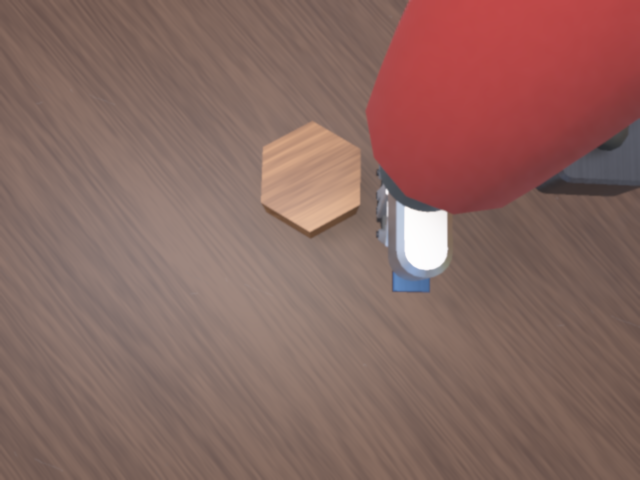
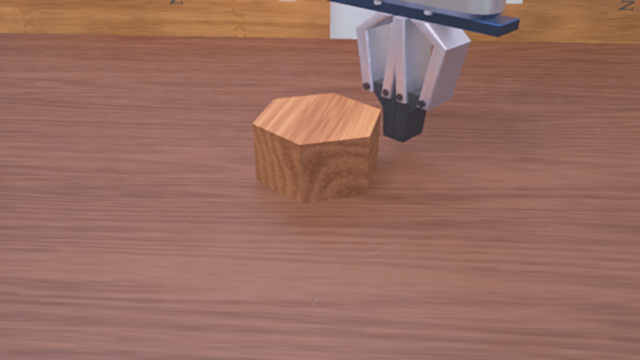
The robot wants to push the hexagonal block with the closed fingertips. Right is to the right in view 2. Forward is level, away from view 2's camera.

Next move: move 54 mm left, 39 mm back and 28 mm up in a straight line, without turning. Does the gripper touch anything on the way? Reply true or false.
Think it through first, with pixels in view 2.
Path of the gripper's tip: (402, 134) to (315, 117)
Height above the table: 12 mm to 39 mm
After 13 mm, a finger hits the hexagonal block at (367, 105).
Answer: true
